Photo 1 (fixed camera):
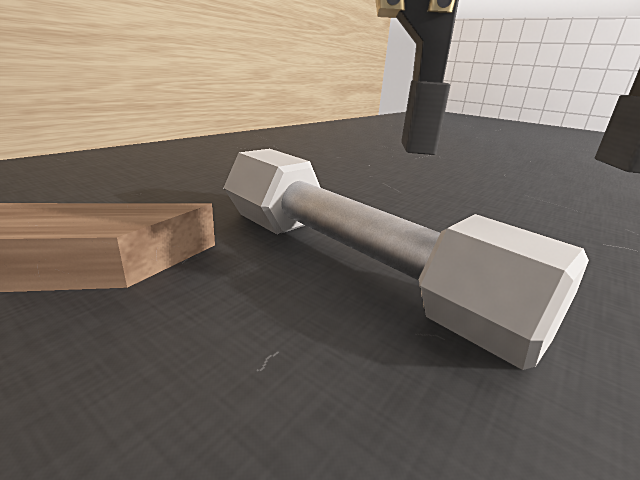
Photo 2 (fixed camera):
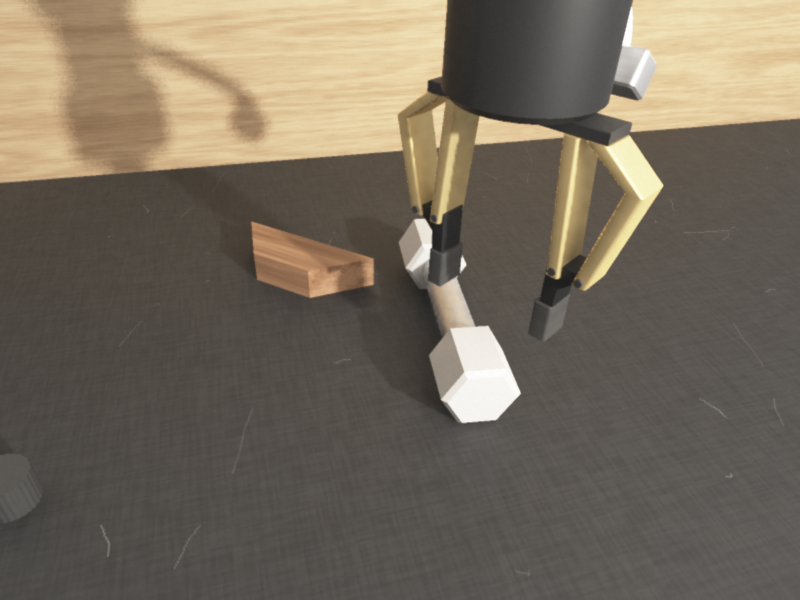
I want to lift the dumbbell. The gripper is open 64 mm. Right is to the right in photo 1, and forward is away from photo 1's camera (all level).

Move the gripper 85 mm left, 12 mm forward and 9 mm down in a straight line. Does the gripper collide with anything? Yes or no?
No
